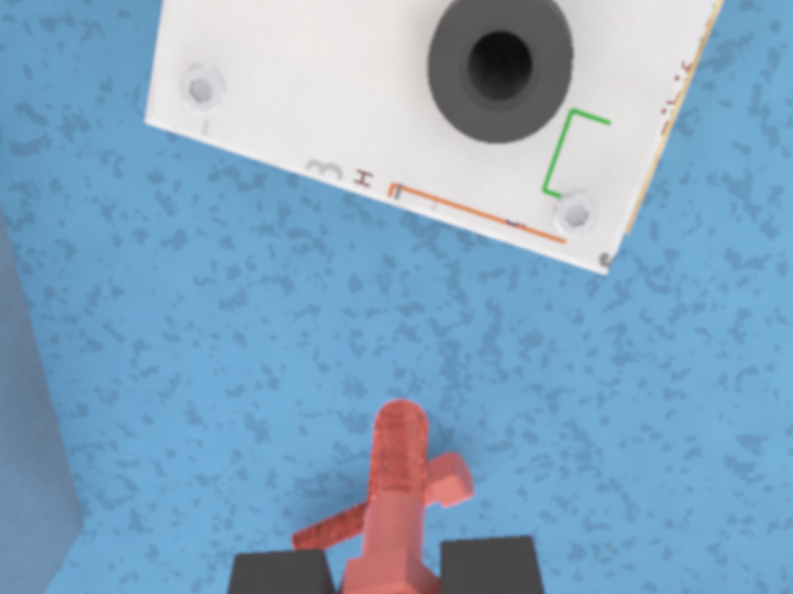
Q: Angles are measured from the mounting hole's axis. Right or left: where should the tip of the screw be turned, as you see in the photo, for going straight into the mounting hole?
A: right
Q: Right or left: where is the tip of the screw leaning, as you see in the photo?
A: left
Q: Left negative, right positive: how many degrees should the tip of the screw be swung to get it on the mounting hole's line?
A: 5°
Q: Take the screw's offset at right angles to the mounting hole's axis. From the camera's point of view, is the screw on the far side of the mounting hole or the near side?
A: The far side
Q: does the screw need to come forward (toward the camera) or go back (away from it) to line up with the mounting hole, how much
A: forward, 26 mm
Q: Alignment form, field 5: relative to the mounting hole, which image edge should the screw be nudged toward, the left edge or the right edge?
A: Right edge
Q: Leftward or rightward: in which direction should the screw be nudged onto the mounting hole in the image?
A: Rightward
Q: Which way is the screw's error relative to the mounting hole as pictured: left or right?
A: Left
